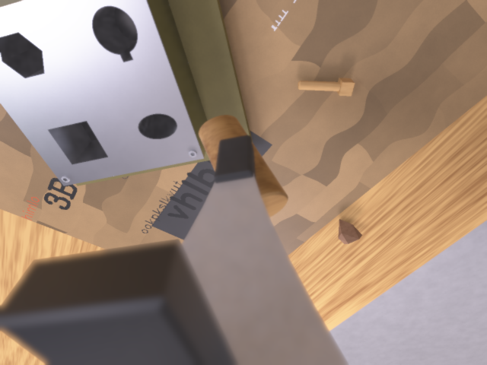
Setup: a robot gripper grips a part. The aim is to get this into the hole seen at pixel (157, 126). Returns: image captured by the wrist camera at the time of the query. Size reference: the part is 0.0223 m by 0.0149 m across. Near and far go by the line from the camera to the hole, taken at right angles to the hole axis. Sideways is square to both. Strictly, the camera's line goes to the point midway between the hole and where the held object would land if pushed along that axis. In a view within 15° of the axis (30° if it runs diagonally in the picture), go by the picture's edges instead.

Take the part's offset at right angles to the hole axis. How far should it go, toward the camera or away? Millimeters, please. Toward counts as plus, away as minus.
-20.6 mm

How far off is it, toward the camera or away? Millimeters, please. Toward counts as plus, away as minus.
+20.6 mm

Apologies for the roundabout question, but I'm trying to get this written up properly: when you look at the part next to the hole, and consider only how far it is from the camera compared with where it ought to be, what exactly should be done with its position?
Move it farther from the camera

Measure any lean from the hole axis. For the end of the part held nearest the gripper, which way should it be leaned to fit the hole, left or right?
left

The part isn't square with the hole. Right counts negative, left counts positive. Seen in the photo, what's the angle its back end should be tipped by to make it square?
20°

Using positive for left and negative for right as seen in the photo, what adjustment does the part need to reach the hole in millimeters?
+31.6 mm

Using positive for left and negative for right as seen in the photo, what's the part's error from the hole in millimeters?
-31.6 mm

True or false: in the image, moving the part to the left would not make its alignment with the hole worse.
True
